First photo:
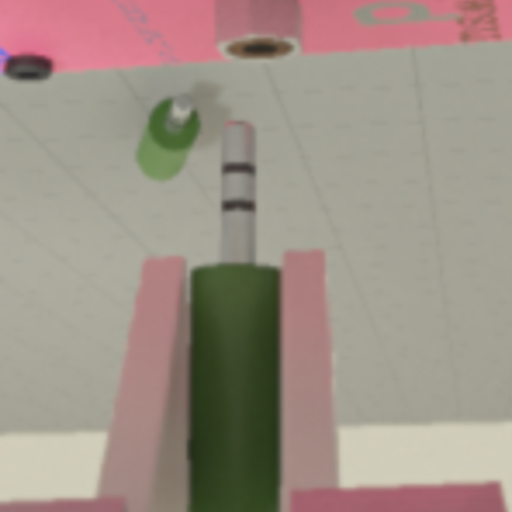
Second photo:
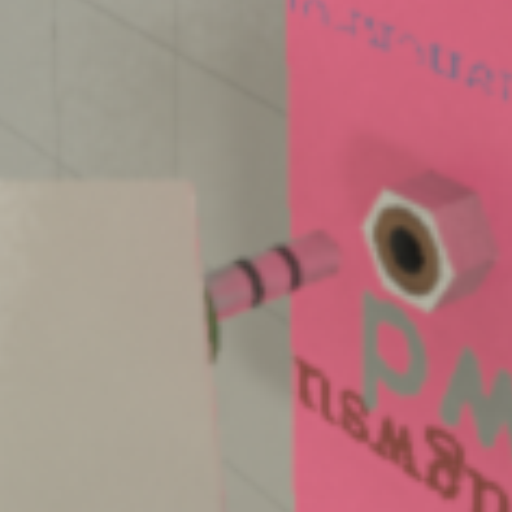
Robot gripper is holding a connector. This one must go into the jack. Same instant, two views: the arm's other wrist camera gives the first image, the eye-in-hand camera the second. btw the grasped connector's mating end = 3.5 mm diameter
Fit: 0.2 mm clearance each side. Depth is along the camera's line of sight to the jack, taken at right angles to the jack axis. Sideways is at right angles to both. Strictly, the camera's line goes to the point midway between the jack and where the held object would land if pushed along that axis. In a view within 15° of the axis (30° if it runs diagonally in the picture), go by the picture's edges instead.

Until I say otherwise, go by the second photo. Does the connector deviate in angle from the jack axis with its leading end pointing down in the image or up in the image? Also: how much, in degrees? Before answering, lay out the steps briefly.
Leading end at (329, 251)
10 mm back along its center line: (222, 292)
If it were straight, that would be at (222, 295)
The difference has a component of 2.0 px up in the image
At about 14.39 px/mm, that's 2.0 / 14.39 = 0.1 mm
Its rear end leans asin(0.1 / 10) = 1° that way, so its leading end points down in the image
=> 1 degree down
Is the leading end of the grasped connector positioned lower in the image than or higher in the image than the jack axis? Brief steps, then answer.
Leading end at (329, 251), jack at (406, 250)
Gap along the axis ≈ 7.4 mm
Pushed straight in, it lands at (404, 220)
Its miss has a component of 29.0 px up in the image
Scale that way ≈ 13.48 px/mm
Offset = 29.0 / 13.48 = 2.2 mm
=> higher
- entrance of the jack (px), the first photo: (259, 48)
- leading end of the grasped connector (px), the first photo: (238, 123)
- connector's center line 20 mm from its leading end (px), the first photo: (237, 339)
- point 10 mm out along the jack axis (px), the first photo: (262, 147)
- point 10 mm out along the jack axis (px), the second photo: (305, 293)
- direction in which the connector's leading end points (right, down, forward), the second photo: [0.82, -0.22, 0.52]
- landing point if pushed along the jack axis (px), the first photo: (237, 51)
